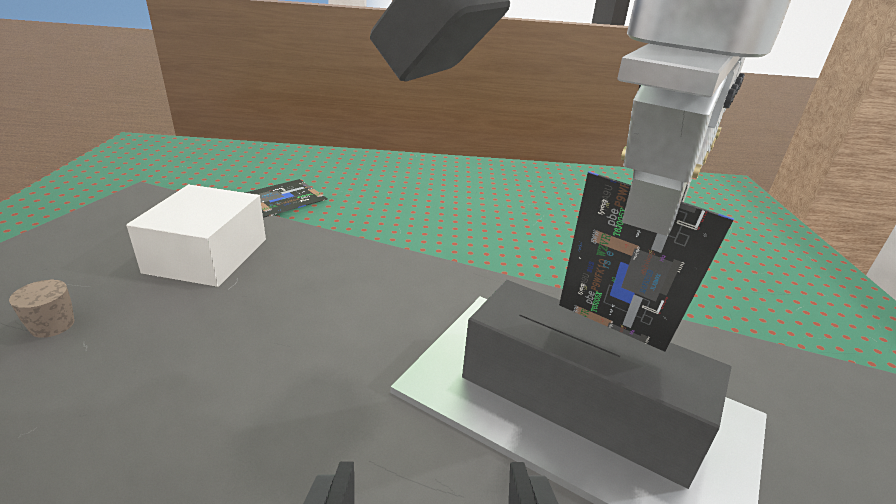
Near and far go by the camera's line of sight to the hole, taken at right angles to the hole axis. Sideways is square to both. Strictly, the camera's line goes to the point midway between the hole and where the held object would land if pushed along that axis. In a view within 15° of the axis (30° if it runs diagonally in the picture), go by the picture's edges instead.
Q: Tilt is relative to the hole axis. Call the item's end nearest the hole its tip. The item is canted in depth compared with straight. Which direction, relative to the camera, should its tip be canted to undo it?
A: Toward the camera
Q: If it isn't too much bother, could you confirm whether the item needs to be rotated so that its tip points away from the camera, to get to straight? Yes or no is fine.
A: No
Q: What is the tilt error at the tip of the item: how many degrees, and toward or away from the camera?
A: 16° away from the camera
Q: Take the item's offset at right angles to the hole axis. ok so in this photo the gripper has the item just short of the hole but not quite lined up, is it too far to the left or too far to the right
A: too far to the right
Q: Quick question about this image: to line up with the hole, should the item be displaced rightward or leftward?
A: It should be displaced leftward.
